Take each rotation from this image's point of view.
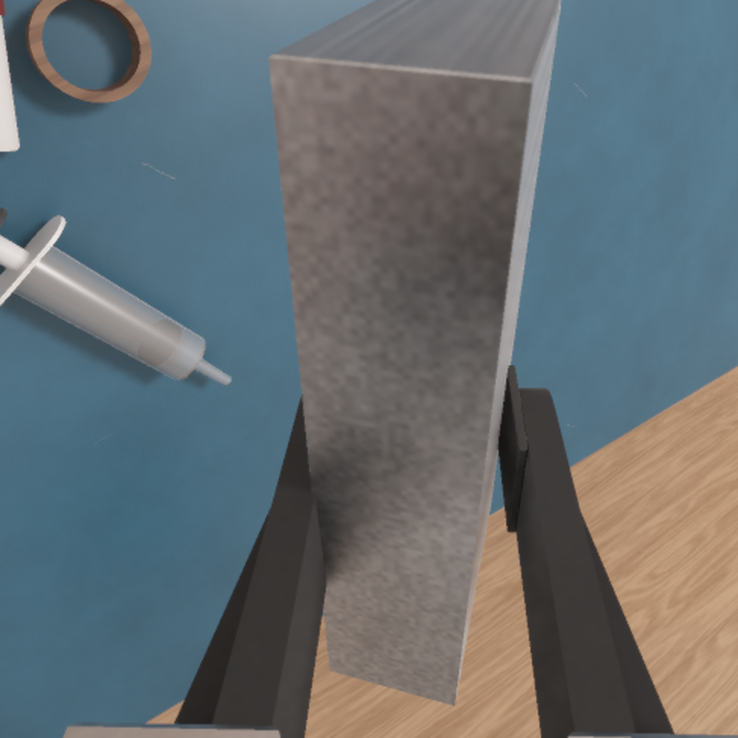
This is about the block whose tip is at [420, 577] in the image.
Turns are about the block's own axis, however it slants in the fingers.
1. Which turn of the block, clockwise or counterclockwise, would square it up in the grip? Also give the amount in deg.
counterclockwise, 13°
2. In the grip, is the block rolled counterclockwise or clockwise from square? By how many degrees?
clockwise, 13°
